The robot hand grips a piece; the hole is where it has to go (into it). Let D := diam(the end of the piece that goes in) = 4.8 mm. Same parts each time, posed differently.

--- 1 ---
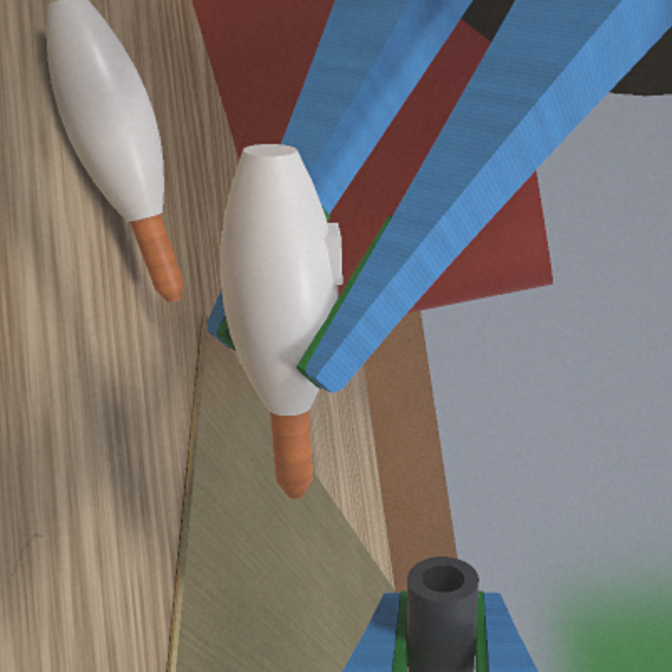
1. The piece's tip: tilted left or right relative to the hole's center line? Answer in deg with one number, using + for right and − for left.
-1
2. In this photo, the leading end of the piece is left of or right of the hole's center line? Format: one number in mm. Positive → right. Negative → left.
-17.8
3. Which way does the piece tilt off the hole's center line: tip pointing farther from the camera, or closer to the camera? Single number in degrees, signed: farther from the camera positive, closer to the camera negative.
1
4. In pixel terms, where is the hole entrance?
(443, 578)
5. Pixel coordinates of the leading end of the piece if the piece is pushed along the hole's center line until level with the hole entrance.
(295, 495)

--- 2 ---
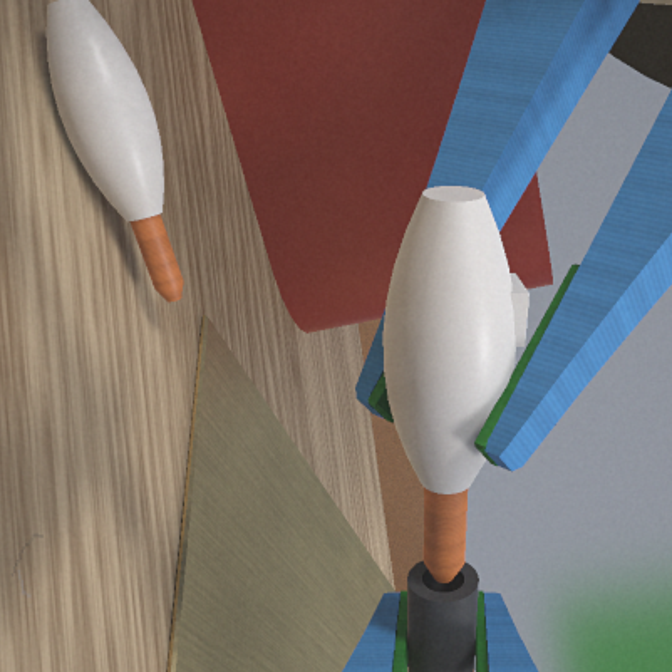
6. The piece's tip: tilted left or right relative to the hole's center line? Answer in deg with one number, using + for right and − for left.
0
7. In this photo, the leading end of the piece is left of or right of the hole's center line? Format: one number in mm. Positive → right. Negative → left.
0.1
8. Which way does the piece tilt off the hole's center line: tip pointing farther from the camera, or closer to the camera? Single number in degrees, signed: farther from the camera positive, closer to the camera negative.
0
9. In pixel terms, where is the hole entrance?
(443, 578)
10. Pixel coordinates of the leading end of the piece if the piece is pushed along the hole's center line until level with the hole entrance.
(443, 578)

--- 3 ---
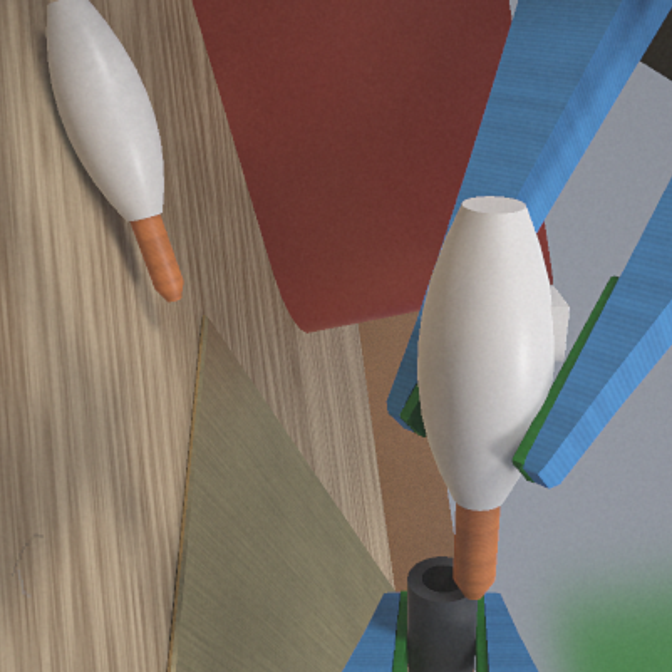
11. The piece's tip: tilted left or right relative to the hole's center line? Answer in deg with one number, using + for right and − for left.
0
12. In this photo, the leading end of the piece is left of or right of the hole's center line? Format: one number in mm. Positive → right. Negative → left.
3.5
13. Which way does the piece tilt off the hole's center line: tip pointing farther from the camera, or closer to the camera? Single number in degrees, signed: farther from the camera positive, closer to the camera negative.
0
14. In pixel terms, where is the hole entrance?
(443, 578)
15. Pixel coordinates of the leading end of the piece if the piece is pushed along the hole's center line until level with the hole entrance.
(473, 594)

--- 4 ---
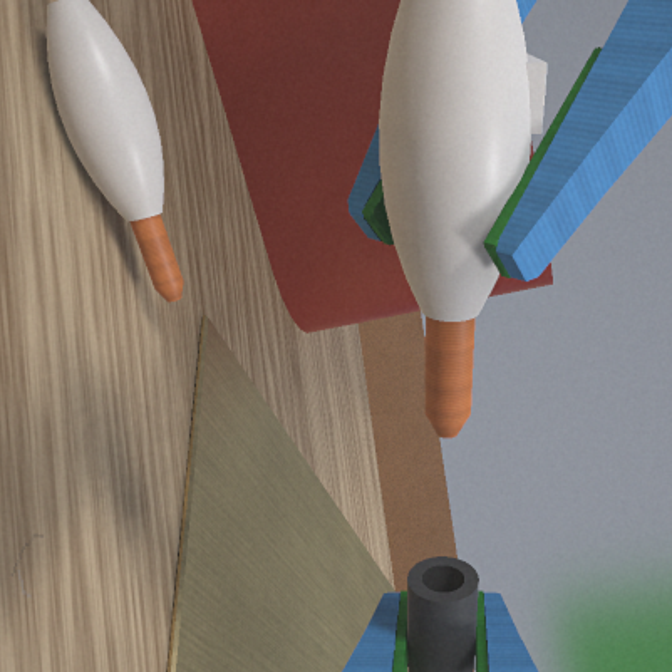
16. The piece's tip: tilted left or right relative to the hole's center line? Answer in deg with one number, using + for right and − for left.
0
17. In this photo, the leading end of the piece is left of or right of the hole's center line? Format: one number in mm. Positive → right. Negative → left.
0.0
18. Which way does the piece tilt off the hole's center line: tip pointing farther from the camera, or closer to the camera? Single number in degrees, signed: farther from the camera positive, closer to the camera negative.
0
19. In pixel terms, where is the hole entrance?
(443, 578)
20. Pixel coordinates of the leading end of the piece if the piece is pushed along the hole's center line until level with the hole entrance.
(443, 578)

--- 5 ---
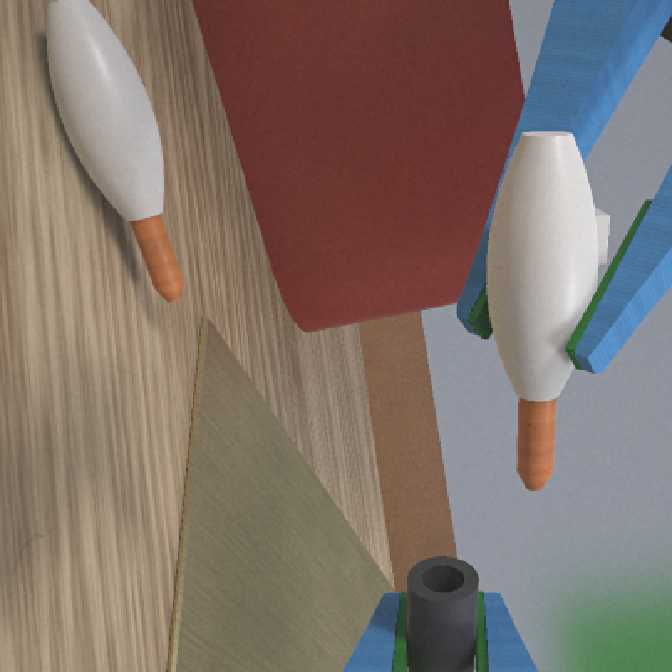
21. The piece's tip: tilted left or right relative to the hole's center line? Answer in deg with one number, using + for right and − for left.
3
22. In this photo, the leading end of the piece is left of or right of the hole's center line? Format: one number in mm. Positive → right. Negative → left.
10.5
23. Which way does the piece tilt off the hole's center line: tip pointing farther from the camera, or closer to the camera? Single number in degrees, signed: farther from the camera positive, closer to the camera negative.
-5
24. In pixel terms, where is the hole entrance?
(443, 578)
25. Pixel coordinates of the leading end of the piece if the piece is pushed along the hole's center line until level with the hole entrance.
(532, 498)

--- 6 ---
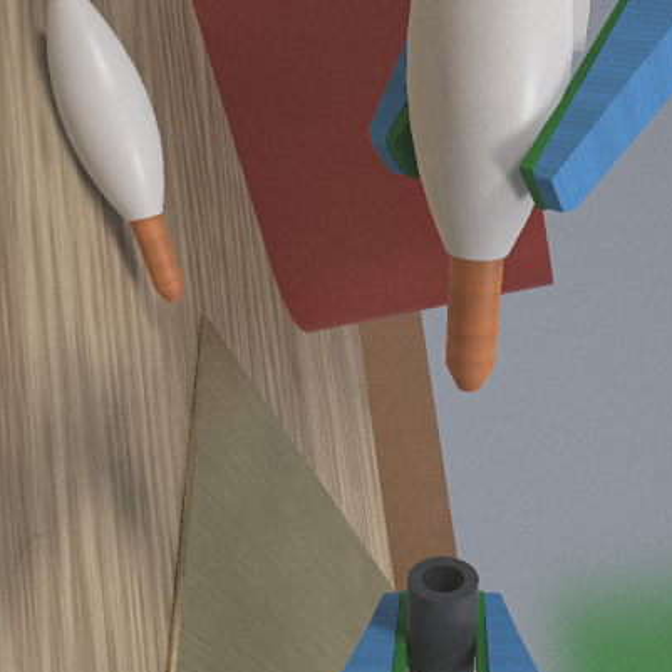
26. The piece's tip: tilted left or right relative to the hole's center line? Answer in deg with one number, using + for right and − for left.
-1
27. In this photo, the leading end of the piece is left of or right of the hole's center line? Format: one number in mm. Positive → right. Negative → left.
2.0
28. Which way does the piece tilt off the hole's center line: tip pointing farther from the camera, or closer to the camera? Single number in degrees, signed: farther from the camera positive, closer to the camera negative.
0
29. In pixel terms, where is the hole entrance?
(443, 578)
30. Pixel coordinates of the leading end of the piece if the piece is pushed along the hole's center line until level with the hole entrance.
(460, 592)

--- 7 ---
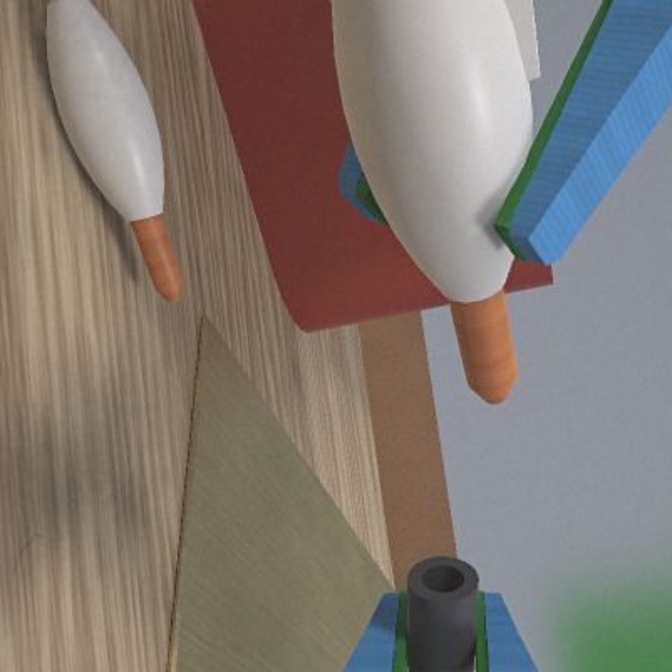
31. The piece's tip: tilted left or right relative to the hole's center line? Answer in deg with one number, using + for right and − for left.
11
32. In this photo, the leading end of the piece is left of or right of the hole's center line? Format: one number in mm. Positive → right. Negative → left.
4.7
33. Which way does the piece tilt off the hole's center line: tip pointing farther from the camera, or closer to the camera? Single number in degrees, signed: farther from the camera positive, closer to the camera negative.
17
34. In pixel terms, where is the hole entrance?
(443, 578)
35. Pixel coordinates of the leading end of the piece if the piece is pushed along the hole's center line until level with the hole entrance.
(483, 604)

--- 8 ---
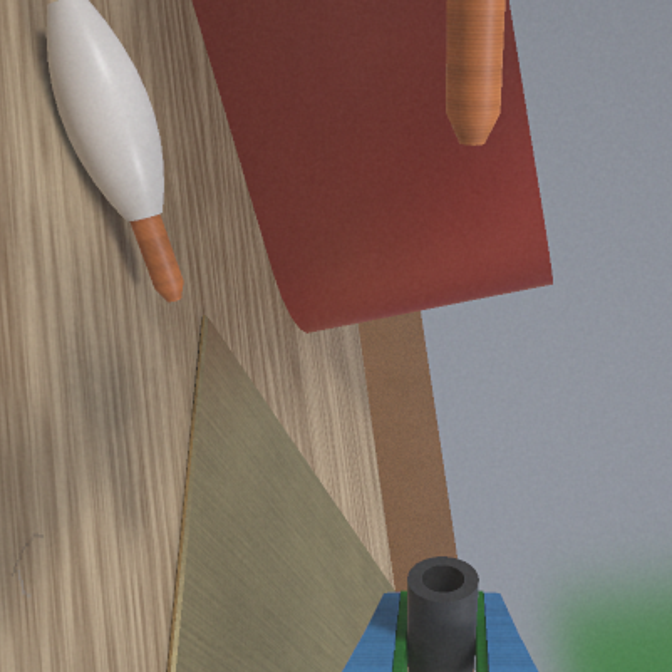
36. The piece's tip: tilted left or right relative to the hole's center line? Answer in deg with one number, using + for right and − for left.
1
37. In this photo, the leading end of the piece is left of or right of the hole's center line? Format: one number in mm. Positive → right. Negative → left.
1.5
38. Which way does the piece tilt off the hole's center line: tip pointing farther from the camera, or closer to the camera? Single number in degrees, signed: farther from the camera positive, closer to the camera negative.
-1
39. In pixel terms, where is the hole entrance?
(443, 578)
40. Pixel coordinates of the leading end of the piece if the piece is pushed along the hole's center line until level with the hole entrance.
(456, 564)
